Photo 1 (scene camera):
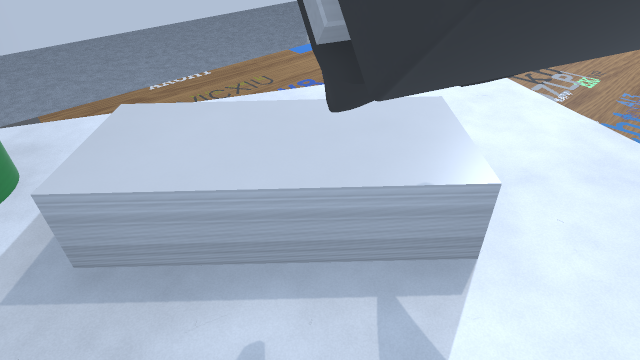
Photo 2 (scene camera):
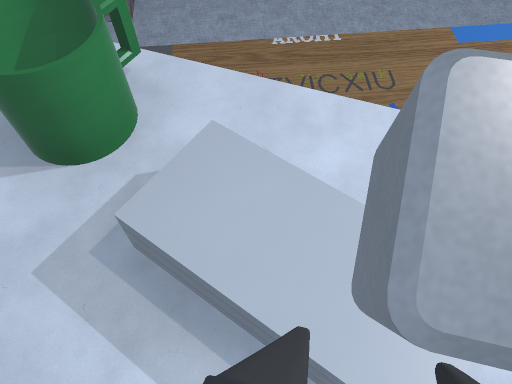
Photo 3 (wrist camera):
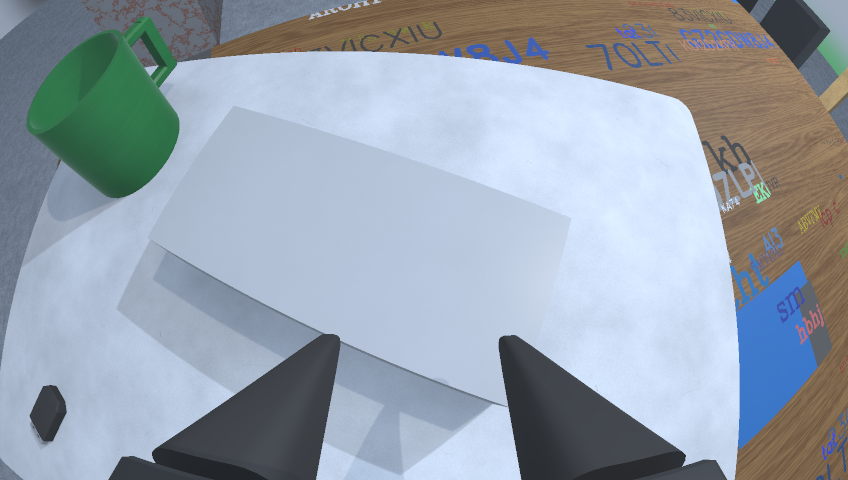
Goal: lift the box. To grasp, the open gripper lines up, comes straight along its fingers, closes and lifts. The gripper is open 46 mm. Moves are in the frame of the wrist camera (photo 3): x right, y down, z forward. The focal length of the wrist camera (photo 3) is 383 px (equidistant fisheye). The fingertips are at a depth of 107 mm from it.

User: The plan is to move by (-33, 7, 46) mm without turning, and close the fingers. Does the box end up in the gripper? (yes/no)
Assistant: no

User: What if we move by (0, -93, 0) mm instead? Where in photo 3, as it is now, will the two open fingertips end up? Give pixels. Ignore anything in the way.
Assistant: (346, 37) and (493, 38)

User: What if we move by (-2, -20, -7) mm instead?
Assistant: (325, 274) and (497, 275)

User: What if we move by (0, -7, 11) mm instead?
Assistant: (347, 310) and (492, 311)

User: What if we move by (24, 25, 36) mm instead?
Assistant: (421, 378) and (536, 375)

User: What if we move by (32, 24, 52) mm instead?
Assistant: (442, 363) and (545, 360)

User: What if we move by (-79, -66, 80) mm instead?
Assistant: (232, 171) and (311, 168)

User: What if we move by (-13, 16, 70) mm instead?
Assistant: (346, 333) and (442, 335)
